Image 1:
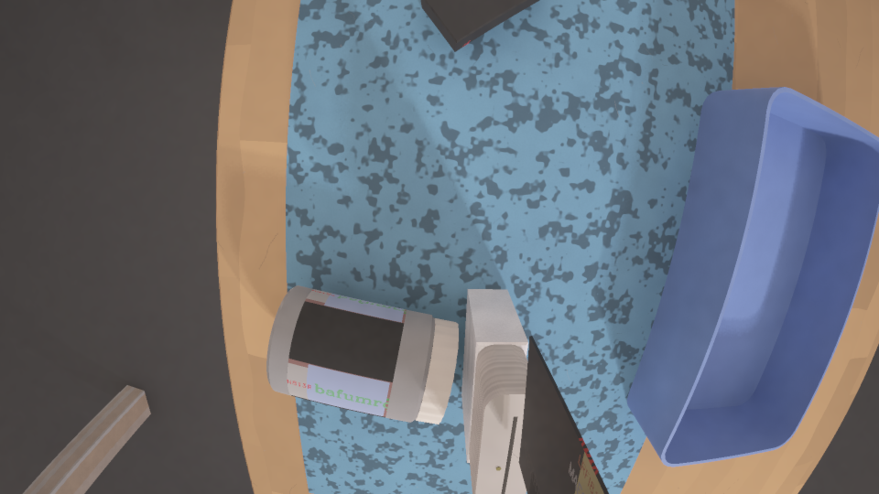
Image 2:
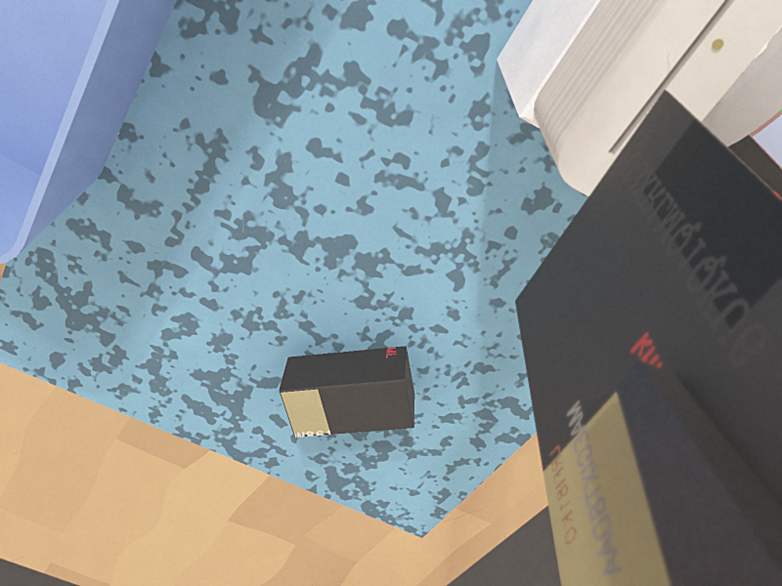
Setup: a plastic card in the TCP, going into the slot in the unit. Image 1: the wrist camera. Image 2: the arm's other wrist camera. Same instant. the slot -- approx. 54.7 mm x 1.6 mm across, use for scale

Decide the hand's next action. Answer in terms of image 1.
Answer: Turn the plastic card 3 deg clockwise, as seen from its rear end. Move the plastic card 11 mm to the left and 36 mm further from the camera. Then push it straight in.
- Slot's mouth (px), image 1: (507, 468)
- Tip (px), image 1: (525, 405)
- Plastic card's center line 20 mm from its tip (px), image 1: (539, 445)
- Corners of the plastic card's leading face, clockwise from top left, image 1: (529, 339), (531, 339), (521, 459), (518, 459)
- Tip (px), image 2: (583, 206)
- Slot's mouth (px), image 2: (703, 34)
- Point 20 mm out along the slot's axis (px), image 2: (748, 61)
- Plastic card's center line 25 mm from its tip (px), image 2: (609, 267)
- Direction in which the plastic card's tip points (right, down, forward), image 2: [0.07, -0.54, 0.84]
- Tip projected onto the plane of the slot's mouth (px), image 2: (576, 191)
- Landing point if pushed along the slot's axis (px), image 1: (521, 393)
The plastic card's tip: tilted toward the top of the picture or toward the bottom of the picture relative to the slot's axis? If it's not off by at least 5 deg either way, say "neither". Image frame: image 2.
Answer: neither
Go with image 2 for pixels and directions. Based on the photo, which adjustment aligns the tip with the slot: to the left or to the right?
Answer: Right
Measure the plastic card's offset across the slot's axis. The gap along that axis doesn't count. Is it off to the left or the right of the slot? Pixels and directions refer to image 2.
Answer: left
